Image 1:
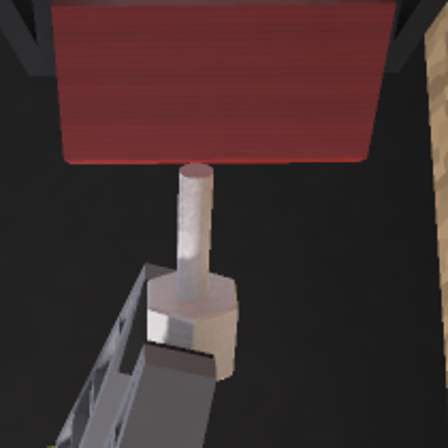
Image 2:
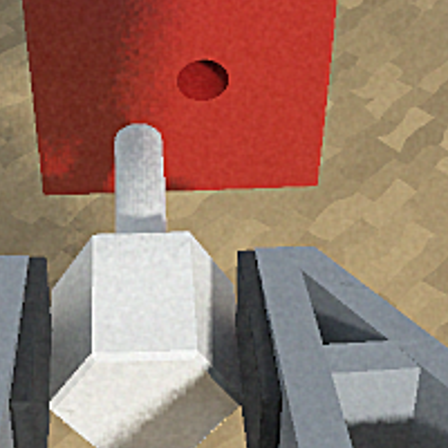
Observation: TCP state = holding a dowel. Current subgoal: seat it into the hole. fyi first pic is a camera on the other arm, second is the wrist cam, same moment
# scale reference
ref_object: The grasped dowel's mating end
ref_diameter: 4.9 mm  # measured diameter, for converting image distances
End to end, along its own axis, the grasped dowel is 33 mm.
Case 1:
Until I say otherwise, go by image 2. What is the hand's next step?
Shift the dowel 7 mm to the right and 1 mm away from the viewer. Then slide it straight in.
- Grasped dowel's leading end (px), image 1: (196, 170)
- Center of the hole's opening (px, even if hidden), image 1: (204, 115)
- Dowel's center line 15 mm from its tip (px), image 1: (192, 266)
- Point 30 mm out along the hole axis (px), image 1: (196, 319)
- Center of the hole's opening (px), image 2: (202, 80)
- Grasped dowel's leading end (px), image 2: (138, 141)
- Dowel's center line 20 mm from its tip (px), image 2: (142, 288)
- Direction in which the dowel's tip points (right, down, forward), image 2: [0.01, -0.62, 0.78]
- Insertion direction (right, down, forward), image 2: [0.01, -0.62, 0.78]
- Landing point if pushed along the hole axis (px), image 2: (136, 80)
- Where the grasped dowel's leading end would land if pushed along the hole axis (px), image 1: (199, 93)
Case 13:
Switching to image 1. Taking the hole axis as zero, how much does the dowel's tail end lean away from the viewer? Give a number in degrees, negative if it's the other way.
0
